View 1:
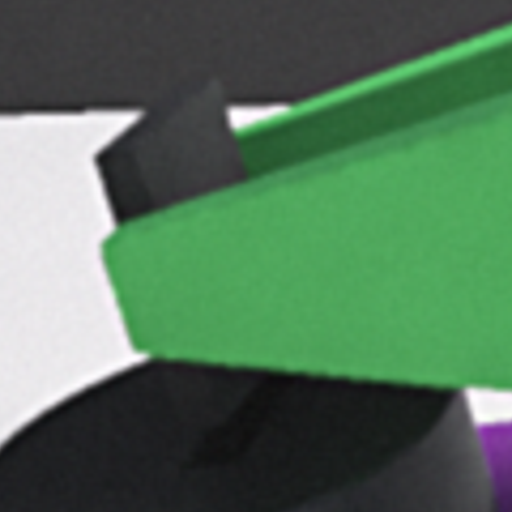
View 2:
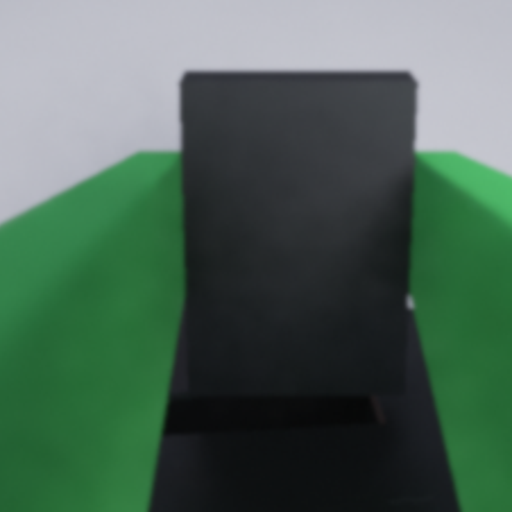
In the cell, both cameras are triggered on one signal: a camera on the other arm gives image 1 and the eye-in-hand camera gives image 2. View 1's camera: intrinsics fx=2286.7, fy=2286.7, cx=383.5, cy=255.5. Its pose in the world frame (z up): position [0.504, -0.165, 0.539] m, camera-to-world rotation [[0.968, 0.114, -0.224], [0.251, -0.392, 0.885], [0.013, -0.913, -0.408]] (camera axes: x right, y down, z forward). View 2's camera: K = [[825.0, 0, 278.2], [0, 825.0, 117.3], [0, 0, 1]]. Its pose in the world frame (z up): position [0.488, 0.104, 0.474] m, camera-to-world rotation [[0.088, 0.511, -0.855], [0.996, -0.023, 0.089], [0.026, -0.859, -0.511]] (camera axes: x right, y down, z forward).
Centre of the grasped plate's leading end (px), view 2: (296, 381)
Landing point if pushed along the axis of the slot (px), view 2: (295, 402)
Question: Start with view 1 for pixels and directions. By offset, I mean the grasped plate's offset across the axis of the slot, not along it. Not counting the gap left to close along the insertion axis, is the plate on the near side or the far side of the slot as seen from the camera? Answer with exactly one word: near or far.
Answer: far
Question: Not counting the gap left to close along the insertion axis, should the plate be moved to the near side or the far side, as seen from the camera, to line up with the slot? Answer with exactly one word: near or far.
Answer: near
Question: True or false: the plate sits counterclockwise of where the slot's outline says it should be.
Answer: False.
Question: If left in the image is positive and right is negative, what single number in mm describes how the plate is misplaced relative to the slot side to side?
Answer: -1.1 mm
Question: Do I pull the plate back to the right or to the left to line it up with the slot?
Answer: left
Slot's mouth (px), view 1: (243, 415)
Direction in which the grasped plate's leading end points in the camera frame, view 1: [0.26, 0.91, 0.33]
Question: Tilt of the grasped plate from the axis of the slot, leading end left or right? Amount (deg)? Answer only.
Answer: 0°
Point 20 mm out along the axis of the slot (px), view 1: (203, 289)
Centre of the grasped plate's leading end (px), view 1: (240, 383)
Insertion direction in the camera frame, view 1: [0.26, 0.91, 0.33]
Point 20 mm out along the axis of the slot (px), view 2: (263, 269)
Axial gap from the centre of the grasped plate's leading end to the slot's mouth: 0.0032 m
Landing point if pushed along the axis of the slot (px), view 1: (246, 402)
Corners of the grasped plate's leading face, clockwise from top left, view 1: (257, 342), (297, 338), (222, 426), (180, 430)
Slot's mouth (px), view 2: (264, 408)
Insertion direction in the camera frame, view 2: [0.00, 0.97, 0.25]
